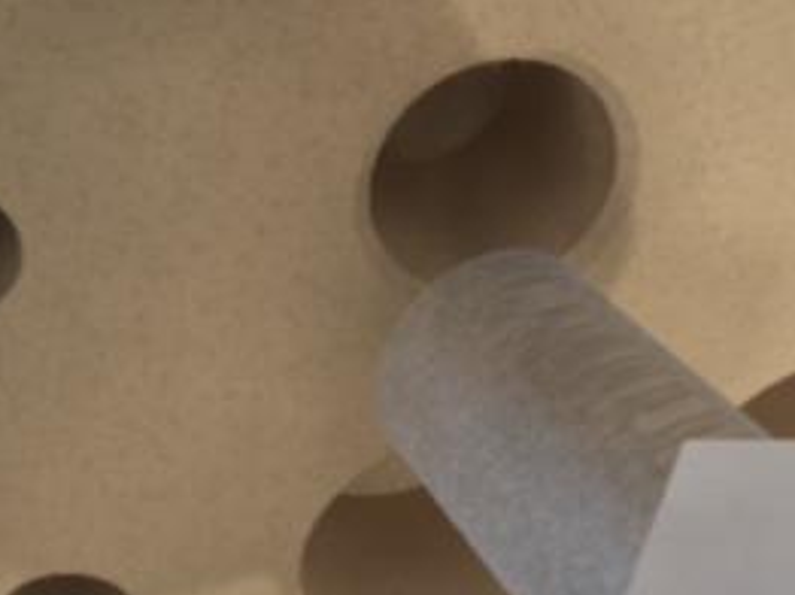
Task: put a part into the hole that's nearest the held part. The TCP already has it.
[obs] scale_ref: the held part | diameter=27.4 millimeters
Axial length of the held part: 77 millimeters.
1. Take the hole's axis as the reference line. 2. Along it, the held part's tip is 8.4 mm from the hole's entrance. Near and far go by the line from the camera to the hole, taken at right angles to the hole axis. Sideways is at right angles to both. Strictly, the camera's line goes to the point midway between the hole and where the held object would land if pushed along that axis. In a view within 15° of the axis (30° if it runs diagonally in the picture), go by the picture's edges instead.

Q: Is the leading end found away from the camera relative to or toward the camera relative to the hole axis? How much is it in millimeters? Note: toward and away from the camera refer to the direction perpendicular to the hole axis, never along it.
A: away, 11 mm
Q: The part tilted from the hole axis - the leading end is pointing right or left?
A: left
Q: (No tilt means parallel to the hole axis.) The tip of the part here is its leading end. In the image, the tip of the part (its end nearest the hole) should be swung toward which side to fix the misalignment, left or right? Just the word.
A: right
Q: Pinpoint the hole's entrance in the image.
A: (503, 189)
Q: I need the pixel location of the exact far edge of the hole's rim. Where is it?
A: (551, 278)
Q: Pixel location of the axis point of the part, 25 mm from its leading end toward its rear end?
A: (608, 487)
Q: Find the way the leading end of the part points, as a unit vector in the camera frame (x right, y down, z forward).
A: [-0.58, -0.54, 0.61]
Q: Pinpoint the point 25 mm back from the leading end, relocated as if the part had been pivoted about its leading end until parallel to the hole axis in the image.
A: (563, 509)
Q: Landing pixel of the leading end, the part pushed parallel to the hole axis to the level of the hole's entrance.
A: (454, 307)
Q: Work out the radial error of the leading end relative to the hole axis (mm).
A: 16 mm
